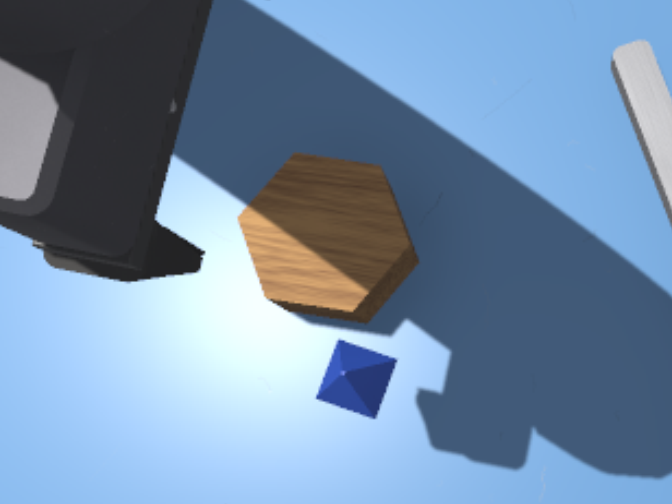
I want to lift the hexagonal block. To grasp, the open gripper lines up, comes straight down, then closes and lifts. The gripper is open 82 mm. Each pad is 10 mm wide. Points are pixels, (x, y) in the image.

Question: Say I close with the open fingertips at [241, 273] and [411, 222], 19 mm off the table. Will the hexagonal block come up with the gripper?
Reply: Yes
